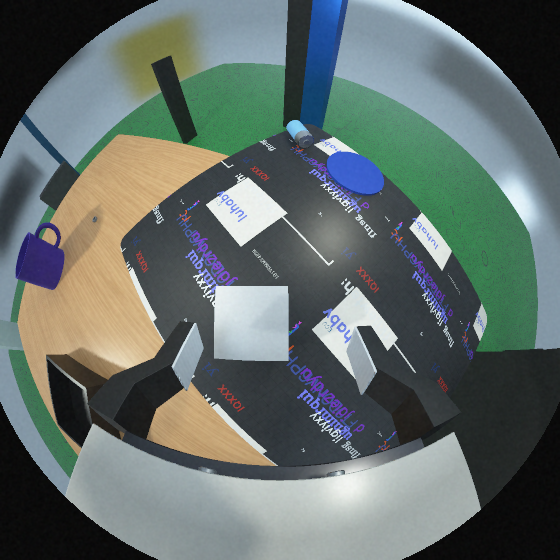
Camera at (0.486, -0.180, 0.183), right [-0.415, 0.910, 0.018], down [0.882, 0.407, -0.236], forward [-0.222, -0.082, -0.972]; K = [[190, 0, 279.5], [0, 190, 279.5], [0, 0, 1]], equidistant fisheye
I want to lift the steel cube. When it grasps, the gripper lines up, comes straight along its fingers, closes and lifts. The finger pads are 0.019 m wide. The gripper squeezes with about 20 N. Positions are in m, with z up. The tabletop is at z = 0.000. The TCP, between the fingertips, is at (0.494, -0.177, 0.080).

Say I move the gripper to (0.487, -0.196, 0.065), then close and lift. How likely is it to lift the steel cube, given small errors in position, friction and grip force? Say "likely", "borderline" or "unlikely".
unlikely

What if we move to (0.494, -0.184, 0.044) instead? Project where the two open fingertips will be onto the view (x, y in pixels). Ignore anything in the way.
(210, 329) and (323, 332)

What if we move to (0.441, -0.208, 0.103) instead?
(185, 217) and (345, 219)

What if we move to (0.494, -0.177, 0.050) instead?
(216, 334) and (334, 336)

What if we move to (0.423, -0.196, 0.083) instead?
(227, 218) and (358, 223)
